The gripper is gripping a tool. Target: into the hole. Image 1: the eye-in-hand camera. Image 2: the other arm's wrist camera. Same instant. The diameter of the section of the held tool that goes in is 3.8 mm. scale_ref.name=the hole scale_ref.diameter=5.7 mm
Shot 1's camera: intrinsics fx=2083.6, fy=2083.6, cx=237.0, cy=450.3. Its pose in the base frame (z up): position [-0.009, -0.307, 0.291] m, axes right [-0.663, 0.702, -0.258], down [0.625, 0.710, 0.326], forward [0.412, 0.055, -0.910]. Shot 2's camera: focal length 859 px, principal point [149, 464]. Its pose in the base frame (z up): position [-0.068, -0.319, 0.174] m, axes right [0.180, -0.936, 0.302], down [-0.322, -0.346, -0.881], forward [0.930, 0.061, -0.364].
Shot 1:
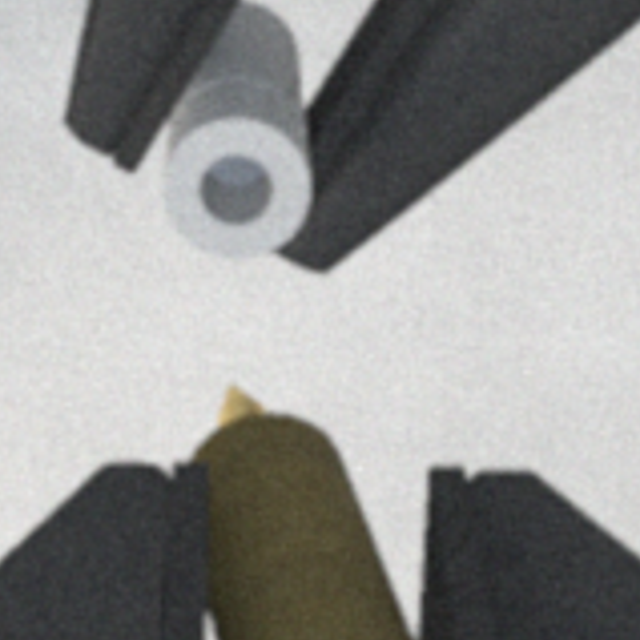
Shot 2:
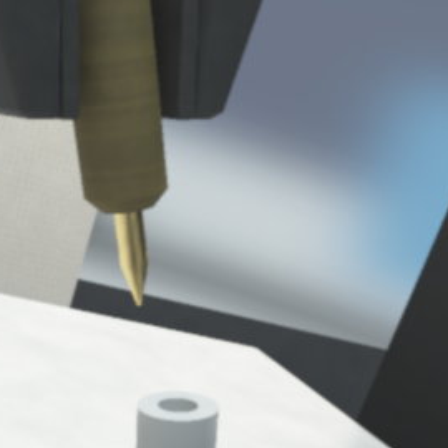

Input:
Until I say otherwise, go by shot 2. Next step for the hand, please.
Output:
Swing the tool's back end 8° to the right and 3° further from the camera, pivoting on its leading end. Move the tool 5.8 mm to the right and 9.7 mm nearer to the camera. Then slide it straight in.
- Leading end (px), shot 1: [231, 386]
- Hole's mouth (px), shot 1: [236, 190]
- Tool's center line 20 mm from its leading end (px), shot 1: [274, 520]
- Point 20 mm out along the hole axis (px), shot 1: [235, 287]
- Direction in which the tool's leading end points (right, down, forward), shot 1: [-0.14, -0.46, 0.87]
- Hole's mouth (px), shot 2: [177, 405]
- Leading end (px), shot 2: [139, 304]
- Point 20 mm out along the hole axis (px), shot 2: [185, 257]
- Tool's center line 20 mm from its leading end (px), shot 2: [121, 156]
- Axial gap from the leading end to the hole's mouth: 11.2 mm
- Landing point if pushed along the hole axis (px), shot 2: [137, 380]
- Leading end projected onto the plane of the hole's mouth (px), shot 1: [232, 327]
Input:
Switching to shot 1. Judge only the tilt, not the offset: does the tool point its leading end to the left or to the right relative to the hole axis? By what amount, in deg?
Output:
Left, 8°
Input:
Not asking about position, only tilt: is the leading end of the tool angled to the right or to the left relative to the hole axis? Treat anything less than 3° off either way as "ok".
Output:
Left
